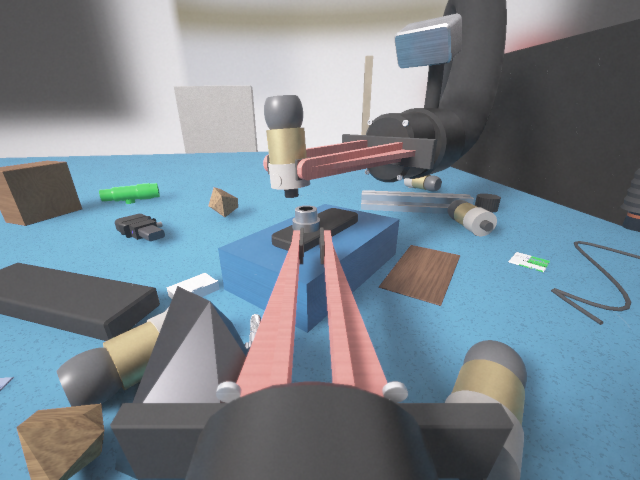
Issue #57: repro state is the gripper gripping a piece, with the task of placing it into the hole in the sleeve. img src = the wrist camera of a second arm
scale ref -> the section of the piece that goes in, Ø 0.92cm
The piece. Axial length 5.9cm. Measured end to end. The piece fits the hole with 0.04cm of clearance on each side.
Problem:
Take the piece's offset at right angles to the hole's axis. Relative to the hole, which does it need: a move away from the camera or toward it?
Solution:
away

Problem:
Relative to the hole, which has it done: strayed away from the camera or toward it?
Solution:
toward

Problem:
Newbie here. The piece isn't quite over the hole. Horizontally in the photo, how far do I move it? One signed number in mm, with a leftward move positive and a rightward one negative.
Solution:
-9 mm

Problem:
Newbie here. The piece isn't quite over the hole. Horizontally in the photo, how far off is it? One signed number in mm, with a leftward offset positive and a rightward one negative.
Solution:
+9 mm

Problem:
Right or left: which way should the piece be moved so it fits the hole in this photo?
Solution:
right

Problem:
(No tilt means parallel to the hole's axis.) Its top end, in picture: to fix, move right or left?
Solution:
right

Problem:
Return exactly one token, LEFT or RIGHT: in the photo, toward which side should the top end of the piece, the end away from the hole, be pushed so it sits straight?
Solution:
RIGHT

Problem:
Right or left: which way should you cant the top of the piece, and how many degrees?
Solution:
Right, 3 degrees

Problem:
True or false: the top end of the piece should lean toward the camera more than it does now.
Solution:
True
